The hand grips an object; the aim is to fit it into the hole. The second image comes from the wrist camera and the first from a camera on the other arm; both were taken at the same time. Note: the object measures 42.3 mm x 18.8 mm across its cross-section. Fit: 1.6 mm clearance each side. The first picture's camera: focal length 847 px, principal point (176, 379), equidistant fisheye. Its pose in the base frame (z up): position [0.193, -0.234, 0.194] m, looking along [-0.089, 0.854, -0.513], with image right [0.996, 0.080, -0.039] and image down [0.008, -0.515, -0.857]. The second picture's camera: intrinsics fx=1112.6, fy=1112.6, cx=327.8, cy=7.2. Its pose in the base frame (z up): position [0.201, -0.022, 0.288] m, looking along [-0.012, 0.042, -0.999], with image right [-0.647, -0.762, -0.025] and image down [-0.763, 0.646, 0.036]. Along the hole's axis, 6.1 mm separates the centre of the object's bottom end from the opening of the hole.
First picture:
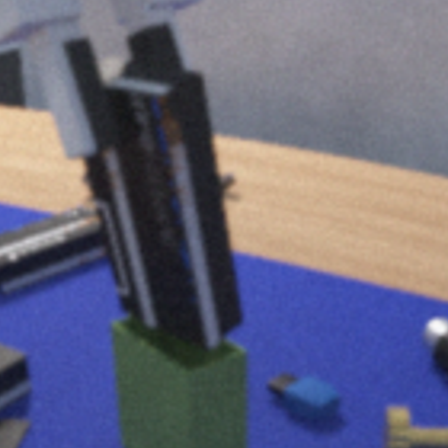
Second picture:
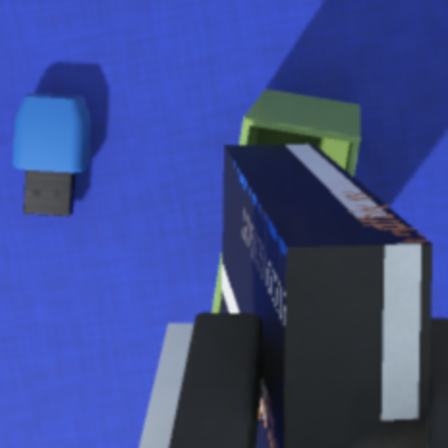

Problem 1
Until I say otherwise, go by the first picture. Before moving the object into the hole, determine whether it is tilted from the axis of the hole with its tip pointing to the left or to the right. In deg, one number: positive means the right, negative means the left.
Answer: 7.9
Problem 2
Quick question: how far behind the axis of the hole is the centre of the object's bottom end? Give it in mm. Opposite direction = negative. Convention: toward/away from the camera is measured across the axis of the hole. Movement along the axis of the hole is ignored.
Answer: 1.9
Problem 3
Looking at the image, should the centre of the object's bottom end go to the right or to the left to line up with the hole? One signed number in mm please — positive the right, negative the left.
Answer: -1.9
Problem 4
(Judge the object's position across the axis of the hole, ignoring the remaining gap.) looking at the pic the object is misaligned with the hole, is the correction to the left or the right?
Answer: to the left
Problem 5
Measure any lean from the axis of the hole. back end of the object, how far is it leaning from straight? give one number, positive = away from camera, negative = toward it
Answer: -8.8°
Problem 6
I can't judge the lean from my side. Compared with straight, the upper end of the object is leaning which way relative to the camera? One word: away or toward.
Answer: toward
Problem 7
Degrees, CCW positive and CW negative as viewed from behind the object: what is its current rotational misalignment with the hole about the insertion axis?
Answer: 8.3°
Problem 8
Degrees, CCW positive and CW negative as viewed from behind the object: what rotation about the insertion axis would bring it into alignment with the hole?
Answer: -8.3°
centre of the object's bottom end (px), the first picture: (181, 317)
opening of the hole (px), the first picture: (176, 335)
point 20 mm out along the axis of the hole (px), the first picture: (174, 283)
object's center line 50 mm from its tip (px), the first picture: (154, 191)
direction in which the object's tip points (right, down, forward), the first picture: [0.17, 0.76, 0.63]
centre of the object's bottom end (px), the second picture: (268, 247)
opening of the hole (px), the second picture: (283, 239)
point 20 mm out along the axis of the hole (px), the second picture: (276, 264)
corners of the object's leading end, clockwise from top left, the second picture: (223, 144), (314, 144), (311, 347), (220, 351)
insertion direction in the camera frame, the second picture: [0.02, -0.04, 1.00]
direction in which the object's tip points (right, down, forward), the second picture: [-0.18, -0.02, 0.98]
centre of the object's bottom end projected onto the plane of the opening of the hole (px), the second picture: (270, 239)
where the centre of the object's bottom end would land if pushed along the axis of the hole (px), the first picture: (181, 332)
